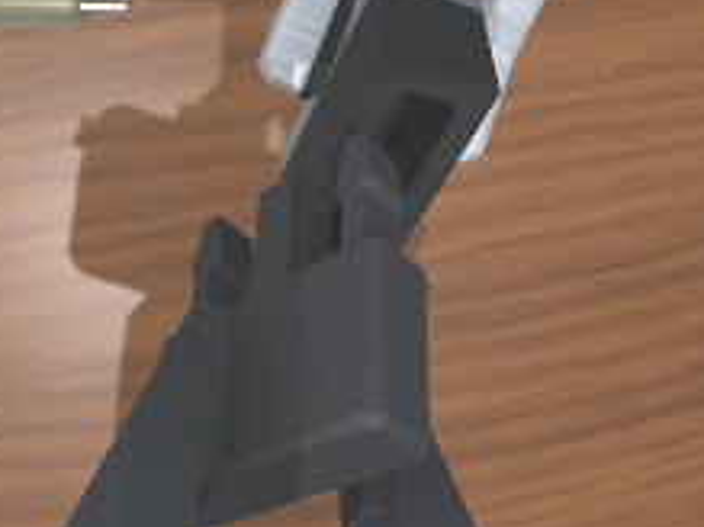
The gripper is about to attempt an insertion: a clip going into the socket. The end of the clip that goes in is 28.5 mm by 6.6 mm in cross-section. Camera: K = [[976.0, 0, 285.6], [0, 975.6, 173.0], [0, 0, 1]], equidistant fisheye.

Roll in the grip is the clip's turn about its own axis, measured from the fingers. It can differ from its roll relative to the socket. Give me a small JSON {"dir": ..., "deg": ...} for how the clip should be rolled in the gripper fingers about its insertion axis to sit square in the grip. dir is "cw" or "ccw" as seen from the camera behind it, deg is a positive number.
{"dir": "ccw", "deg": 28}
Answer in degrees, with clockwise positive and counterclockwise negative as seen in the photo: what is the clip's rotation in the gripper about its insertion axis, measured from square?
+28°
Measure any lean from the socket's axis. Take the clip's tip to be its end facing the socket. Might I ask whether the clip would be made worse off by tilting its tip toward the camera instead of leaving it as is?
Yes
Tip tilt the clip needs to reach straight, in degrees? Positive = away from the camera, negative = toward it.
+4°
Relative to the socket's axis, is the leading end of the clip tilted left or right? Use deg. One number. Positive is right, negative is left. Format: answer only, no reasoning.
1
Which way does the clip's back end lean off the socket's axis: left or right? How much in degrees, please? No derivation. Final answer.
1° left
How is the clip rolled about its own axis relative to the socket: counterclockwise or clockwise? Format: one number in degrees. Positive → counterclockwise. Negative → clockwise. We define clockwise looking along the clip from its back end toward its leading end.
-28
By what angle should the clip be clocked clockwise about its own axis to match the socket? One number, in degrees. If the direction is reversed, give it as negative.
-28
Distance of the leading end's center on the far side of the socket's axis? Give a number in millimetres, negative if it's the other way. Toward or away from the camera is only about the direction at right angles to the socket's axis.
-2.1
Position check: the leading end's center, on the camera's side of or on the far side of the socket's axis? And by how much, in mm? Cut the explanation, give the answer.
2.1 mm to the camera's side
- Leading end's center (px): (296, 194)
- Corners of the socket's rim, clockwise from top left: (401, 86), (459, 106), (361, 265), (309, 251)
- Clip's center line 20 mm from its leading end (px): (285, 329)
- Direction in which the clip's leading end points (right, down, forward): [0.07, -0.71, 0.70]
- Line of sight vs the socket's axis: 42°
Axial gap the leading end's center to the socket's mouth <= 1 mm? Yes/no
No
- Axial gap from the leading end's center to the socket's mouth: 4.4 mm
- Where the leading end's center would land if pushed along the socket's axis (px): (297, 170)
